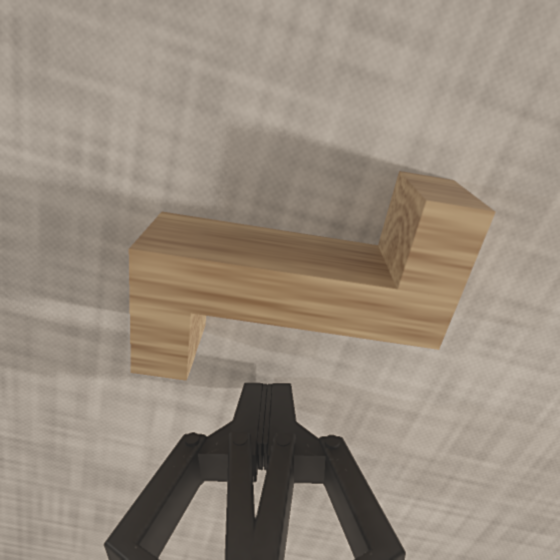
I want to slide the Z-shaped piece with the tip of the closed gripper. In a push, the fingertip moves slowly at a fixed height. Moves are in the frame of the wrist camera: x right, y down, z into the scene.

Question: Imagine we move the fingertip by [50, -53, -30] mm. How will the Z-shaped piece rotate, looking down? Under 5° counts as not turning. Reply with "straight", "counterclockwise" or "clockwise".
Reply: counterclockwise

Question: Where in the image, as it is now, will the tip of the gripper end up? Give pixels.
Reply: [427, 251]

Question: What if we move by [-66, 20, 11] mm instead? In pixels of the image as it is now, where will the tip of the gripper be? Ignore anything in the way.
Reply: [106, 437]
